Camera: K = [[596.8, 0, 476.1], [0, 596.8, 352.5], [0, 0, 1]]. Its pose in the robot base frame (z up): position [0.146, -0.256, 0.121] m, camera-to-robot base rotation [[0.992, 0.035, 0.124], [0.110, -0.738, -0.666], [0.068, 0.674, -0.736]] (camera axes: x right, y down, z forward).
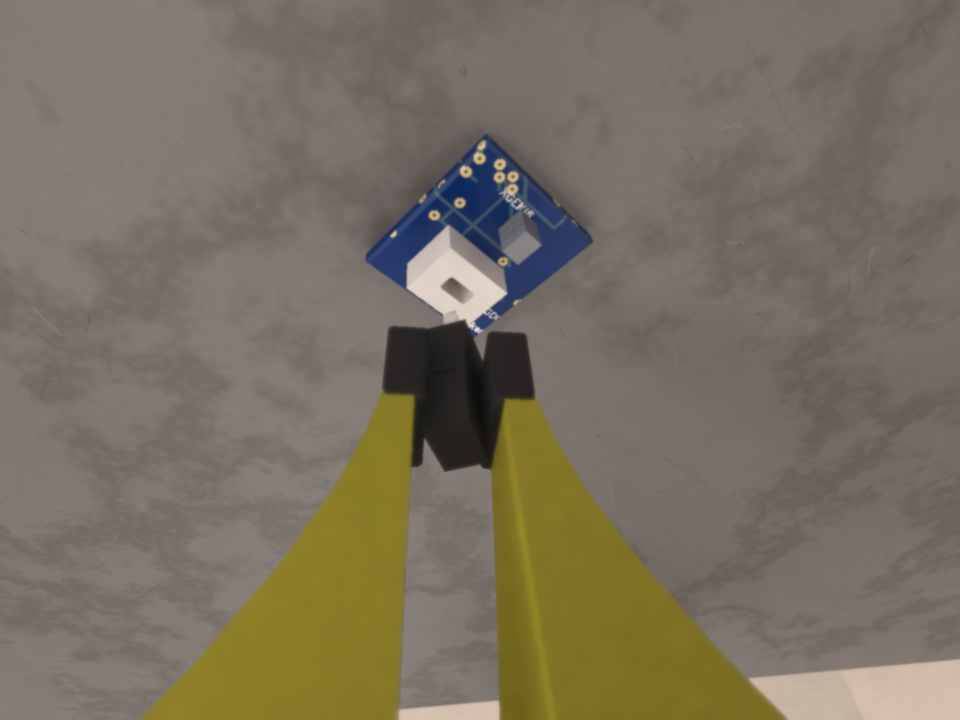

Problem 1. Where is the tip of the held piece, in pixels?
(454, 319)
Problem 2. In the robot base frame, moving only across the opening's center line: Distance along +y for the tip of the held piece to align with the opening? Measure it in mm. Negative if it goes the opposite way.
1.7
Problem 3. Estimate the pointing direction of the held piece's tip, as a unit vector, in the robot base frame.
[0.03, 0.03, -1.00]
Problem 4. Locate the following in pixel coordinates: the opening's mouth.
(457, 290)
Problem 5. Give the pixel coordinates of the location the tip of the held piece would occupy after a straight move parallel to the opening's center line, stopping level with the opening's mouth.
(452, 297)
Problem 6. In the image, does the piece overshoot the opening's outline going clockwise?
Yes.
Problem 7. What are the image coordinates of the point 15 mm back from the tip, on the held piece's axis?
(455, 378)
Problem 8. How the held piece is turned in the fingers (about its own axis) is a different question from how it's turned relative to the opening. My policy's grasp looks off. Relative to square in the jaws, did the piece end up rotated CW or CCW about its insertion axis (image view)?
CCW
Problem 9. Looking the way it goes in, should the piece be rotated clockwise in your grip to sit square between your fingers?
Yes
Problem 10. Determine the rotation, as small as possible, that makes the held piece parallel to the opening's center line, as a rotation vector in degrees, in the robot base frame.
[-2, 2, 0]
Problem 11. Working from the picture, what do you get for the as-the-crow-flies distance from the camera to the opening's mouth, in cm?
11.4 cm
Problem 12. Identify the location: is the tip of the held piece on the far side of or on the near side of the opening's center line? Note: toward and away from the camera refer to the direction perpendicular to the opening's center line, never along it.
Far side
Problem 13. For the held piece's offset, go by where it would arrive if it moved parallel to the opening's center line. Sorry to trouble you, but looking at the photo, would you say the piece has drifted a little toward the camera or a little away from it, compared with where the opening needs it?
away
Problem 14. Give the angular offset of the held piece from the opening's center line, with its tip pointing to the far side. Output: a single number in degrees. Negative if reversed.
-1
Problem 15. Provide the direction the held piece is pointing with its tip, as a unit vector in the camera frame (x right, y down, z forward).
[-0.04, -0.69, 0.72]
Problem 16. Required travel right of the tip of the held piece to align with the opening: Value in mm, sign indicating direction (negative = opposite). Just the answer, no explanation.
1.0
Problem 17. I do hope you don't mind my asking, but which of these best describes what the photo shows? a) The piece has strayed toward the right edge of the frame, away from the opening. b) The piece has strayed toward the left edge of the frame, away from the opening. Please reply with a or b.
b
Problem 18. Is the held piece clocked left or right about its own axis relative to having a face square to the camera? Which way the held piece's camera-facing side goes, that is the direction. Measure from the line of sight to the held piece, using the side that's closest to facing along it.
Left
